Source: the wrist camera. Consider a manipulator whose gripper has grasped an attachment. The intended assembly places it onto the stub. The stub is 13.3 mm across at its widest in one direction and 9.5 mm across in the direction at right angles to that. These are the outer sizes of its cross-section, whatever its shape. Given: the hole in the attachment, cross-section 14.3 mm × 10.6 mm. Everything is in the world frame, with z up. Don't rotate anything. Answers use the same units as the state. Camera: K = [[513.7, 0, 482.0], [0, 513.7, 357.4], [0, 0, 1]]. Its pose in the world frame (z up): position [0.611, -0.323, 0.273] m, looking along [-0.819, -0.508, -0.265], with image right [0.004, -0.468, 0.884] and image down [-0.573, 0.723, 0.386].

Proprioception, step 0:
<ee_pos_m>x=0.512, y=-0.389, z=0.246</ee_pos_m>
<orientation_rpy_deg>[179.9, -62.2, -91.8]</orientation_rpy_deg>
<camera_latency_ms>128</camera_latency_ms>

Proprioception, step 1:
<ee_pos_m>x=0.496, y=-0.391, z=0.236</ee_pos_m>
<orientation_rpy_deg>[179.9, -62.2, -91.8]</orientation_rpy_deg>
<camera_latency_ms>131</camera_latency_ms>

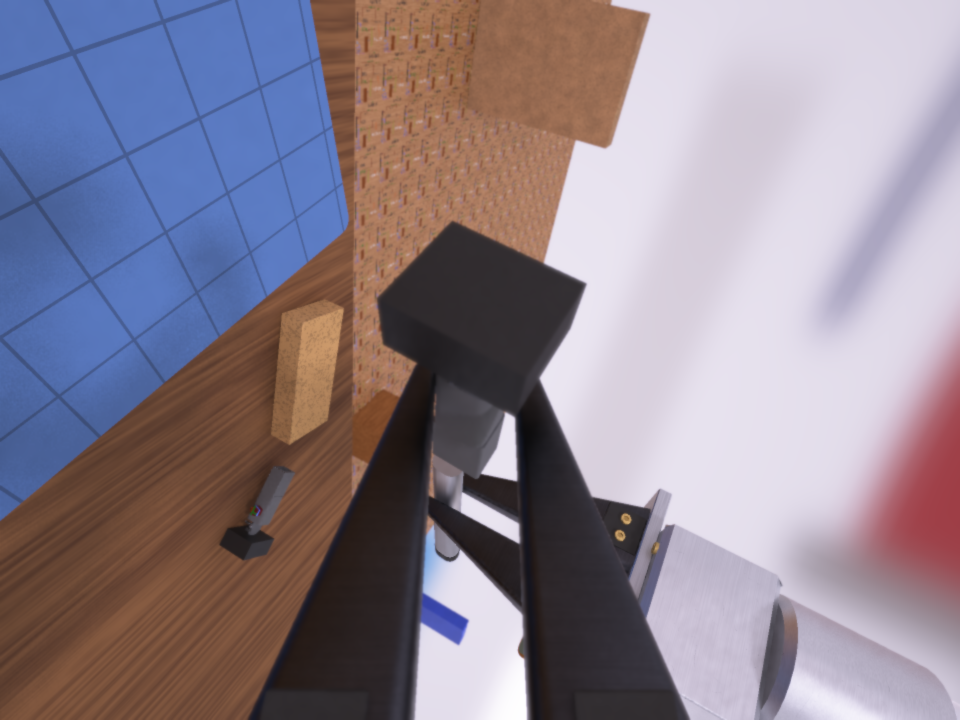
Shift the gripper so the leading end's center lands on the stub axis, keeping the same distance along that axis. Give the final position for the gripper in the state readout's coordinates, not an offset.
x=0.496, y=-0.395, z=0.227
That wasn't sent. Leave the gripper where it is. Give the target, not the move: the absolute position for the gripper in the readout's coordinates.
x=0.496, y=-0.391, z=0.236
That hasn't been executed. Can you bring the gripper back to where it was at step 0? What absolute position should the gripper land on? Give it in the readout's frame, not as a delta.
x=0.512, y=-0.389, z=0.246
